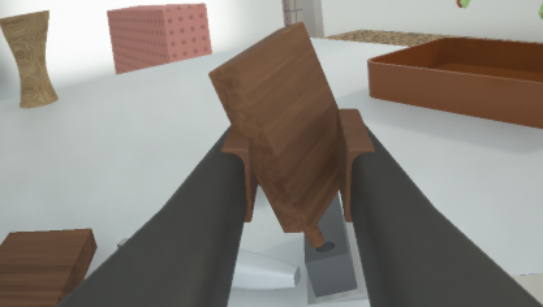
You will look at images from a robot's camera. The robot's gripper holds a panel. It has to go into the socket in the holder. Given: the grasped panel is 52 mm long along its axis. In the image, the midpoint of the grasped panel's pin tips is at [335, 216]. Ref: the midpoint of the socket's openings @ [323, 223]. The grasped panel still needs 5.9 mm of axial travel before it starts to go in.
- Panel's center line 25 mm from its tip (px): [301, 139]
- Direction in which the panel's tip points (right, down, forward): [0.38, 0.91, 0.18]
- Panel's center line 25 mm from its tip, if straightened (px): [314, 135]
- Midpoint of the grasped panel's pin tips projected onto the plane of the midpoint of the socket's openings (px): [340, 234]

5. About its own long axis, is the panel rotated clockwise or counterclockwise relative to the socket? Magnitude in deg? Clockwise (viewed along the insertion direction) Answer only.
28° clockwise

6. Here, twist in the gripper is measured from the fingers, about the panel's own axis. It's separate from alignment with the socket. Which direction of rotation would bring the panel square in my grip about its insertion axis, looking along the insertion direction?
Counterclockwise

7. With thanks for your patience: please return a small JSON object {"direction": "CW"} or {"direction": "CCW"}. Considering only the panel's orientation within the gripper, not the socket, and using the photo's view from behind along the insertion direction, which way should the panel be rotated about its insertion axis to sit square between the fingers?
{"direction": "CCW"}

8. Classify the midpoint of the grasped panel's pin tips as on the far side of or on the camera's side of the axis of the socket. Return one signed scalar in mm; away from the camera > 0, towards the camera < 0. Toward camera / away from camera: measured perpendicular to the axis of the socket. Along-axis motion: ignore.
-8.1

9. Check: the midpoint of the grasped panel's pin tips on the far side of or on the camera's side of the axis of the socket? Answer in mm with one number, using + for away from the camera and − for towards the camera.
-8.1

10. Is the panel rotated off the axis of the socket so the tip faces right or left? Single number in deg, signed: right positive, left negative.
8

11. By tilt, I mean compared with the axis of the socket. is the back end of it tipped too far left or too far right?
left
